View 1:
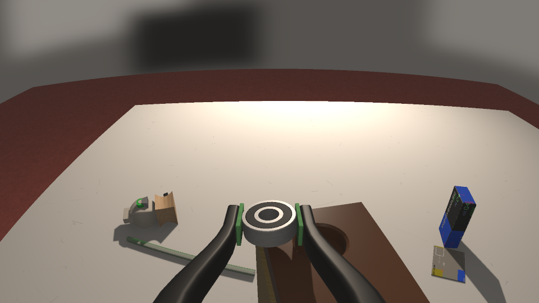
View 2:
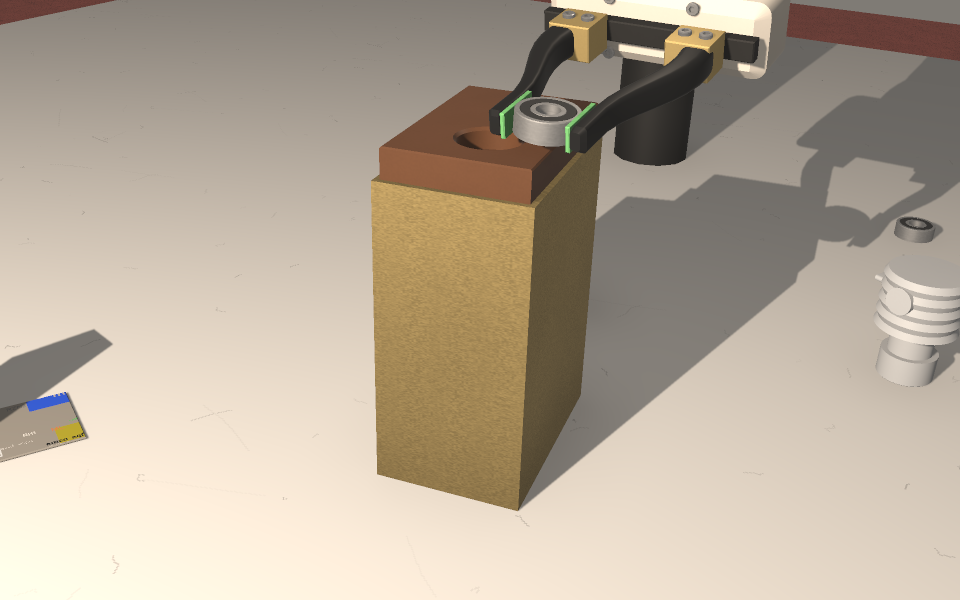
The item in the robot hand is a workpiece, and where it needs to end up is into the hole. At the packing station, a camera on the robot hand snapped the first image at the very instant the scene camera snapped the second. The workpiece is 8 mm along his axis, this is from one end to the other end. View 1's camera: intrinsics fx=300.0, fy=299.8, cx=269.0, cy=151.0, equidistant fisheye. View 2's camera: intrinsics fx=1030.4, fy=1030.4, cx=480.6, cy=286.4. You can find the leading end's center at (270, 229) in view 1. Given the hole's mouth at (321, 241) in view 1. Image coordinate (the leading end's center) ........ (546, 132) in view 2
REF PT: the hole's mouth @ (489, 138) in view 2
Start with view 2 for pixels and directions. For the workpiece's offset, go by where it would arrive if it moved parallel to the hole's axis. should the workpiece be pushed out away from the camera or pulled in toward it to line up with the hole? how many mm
pushed out away from the camera, 11.0 mm
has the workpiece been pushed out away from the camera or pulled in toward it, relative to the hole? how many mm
pulled in toward the camera, 11.0 mm
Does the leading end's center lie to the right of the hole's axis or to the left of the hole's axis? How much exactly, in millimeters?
Right, 19.2 mm
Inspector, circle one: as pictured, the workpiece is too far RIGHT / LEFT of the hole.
Right
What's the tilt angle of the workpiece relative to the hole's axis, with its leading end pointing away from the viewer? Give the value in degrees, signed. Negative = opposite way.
6
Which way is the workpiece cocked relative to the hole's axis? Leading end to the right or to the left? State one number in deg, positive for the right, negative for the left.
-2
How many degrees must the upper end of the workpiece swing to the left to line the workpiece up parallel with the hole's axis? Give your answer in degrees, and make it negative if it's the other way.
2
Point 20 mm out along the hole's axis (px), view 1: (326, 205)
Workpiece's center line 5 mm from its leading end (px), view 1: (269, 220)
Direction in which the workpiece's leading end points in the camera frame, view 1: [0.07, 0.92, 0.38]
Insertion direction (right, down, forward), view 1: [0.00, 0.89, 0.45]
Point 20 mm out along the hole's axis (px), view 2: (491, 81)
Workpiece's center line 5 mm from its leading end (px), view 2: (547, 118)
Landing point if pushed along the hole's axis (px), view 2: (545, 151)
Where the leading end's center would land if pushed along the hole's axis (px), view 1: (270, 241)
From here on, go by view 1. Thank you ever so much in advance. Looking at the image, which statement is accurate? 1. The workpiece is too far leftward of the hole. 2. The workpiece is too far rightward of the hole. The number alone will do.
1
